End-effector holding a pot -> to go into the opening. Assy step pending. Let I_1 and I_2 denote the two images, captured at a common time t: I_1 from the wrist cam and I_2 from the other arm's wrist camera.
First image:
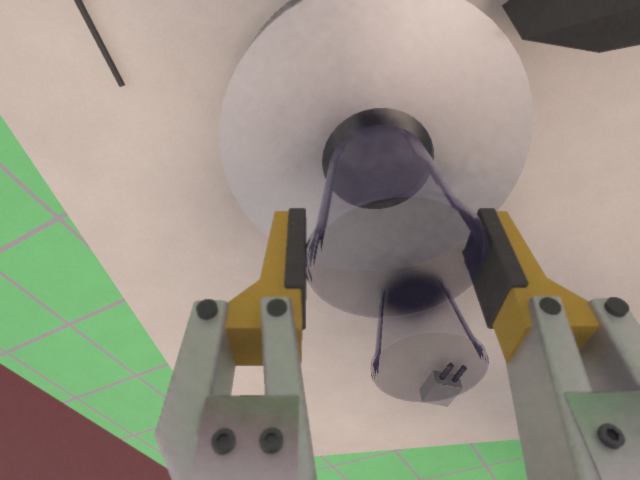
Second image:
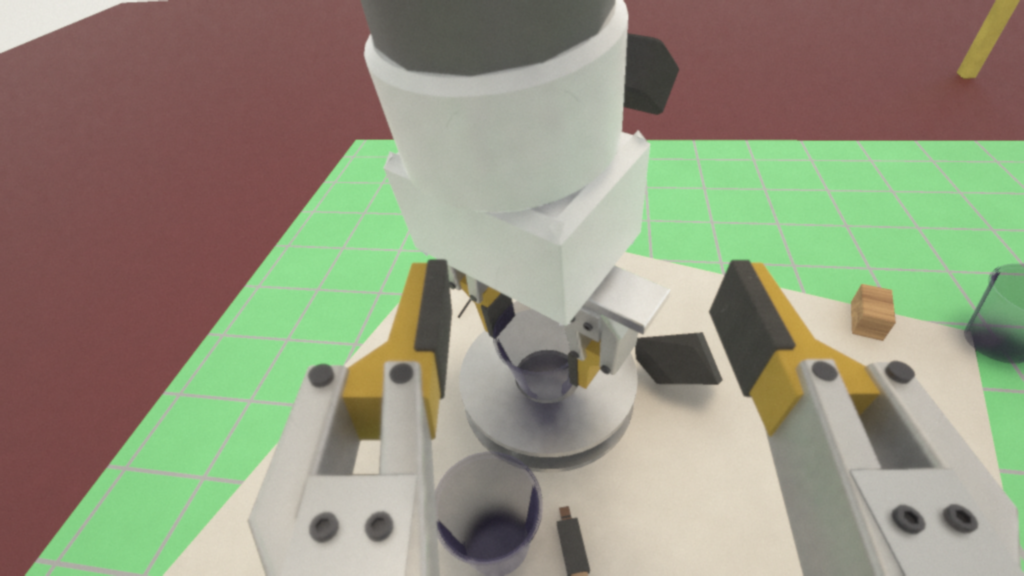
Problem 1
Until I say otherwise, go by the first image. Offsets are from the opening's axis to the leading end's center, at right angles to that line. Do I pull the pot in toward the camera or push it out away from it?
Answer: Pull it in toward the camera, 1.2 mm.

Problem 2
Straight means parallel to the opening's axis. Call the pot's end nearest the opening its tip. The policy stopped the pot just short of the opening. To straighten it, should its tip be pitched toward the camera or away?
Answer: Its tip should be pitched away from the camera.

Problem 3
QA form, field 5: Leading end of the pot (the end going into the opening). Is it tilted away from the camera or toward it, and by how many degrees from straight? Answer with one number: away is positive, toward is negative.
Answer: -8°
